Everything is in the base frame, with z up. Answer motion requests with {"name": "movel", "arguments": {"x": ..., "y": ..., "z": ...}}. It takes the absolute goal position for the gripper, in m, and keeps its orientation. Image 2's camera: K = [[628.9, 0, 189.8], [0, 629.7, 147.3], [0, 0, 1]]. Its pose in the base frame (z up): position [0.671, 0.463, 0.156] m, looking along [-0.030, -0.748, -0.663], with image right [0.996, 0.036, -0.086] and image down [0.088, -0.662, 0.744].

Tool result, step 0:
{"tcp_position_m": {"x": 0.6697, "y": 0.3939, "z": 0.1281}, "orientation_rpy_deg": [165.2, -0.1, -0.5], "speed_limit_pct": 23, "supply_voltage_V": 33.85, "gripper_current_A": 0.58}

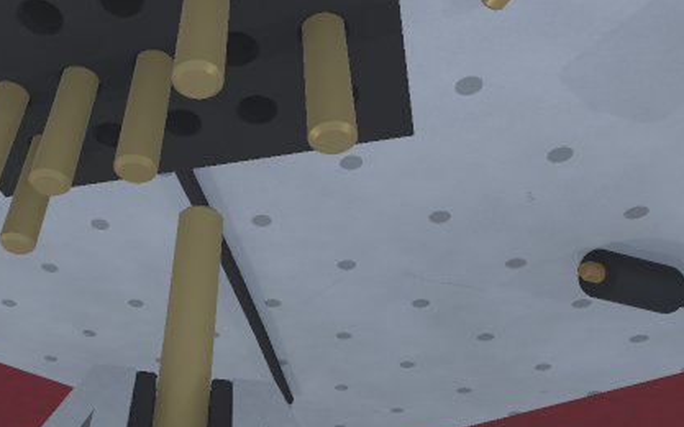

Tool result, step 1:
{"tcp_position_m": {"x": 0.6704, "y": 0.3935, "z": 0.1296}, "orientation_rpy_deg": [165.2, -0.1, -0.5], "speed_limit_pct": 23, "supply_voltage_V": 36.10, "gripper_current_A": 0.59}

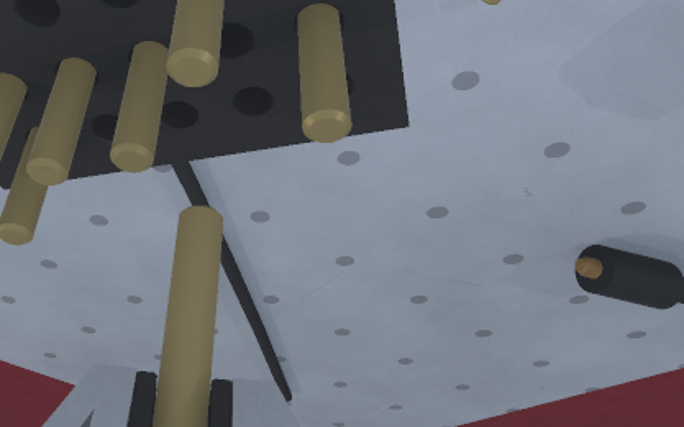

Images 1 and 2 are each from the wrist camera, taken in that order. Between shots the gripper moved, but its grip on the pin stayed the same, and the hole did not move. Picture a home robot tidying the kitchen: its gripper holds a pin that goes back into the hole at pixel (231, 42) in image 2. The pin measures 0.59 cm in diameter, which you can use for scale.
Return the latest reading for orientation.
[165.2, -0.1, -0.5]
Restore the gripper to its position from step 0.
{"name": "movel", "arguments": {"x": 0.6697, "y": 0.3939, "z": 0.1281}}
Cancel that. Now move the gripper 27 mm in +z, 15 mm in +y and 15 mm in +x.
{"name": "movel", "arguments": {"x": 0.6854, "y": 0.4085, "z": 0.1566}}
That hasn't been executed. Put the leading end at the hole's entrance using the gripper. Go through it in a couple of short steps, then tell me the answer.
Now at {"x": 0.6704, "y": 0.3935, "z": 0.1296}
Move by {"x": 0.0021, "y": 0.0082, "z": -0.0257}
x: 0.6704 + 0.0021 = 0.6725
y: 0.3935 + 0.0082 = 0.4017
z: 0.1296 - 0.0257 = 0.1039
Answer: {"name": "movel", "arguments": {"x": 0.6725, "y": 0.4017, "z": 0.1039}}
